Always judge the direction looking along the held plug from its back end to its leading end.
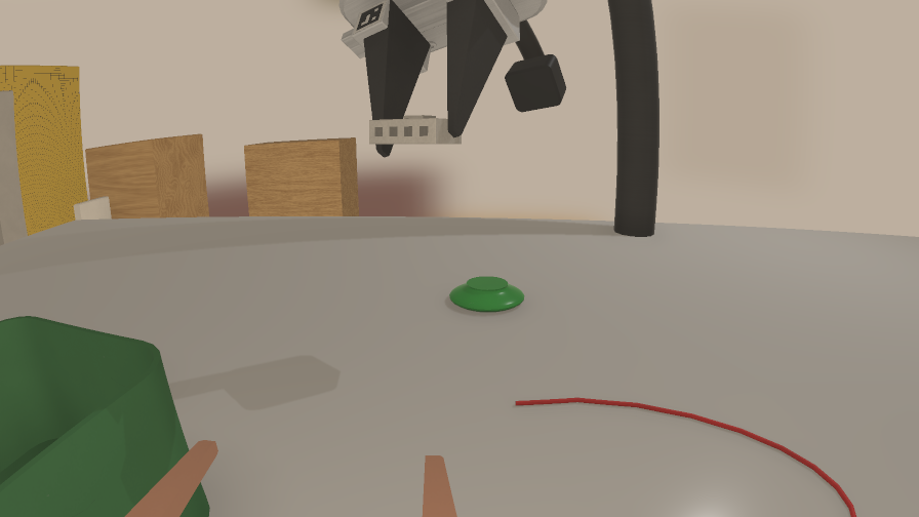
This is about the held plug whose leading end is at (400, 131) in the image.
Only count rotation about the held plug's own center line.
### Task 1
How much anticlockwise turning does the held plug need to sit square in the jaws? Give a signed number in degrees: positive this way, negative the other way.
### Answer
-14
